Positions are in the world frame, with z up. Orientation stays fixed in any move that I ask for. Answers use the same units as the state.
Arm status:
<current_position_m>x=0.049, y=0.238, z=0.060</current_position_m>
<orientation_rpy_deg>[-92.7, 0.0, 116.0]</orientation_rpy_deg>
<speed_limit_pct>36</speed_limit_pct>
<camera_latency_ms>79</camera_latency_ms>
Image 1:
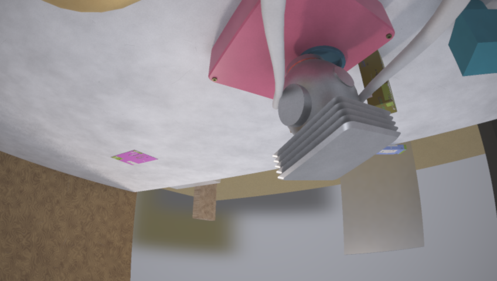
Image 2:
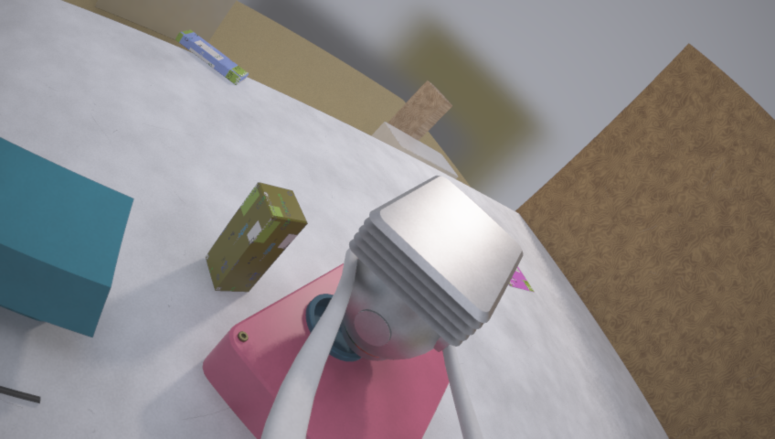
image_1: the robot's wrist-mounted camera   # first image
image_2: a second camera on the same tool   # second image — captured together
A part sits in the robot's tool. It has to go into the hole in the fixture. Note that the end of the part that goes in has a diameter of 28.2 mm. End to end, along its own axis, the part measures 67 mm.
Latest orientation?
[-92.7, 0.0, 116.0]
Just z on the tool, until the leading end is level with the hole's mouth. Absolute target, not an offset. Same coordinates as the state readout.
x=0.049, y=0.238, z=0.056
